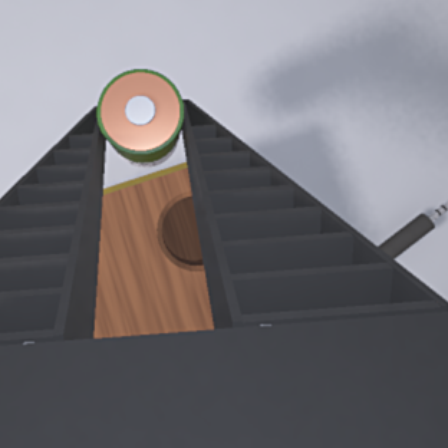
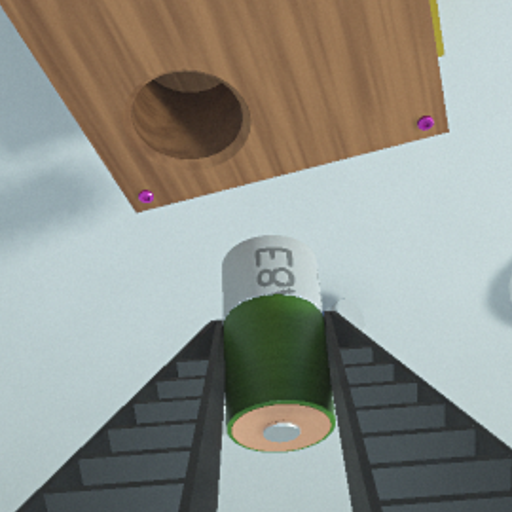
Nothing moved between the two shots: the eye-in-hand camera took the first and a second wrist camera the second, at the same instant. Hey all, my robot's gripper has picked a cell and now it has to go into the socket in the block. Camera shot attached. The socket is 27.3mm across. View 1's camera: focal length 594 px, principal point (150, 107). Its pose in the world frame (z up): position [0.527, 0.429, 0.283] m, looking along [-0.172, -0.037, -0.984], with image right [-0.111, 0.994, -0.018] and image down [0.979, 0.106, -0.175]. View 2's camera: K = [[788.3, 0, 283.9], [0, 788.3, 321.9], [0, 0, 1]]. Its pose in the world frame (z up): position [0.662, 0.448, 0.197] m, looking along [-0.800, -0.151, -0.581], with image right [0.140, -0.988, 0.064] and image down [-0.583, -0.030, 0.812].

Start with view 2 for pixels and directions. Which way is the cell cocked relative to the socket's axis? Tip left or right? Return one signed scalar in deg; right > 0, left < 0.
0
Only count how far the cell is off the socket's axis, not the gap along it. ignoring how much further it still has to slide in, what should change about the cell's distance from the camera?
make it closer
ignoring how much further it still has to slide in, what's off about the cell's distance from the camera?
it's too far
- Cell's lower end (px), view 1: (145, 133)
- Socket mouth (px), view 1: (196, 230)
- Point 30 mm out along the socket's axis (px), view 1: (201, 233)
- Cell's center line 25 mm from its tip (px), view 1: (143, 123)
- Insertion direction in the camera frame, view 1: [0.02, 0.17, 0.98]
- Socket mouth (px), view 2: (187, 123)
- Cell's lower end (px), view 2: (269, 265)
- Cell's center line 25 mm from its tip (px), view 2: (274, 341)
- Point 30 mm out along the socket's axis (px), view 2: (186, 212)
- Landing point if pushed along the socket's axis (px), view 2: (266, 223)
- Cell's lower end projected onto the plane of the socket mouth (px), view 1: (146, 138)
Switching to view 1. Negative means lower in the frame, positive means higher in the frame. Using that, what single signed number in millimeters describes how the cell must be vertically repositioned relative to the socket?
-36.6 mm
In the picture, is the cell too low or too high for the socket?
It's too high in the picture.
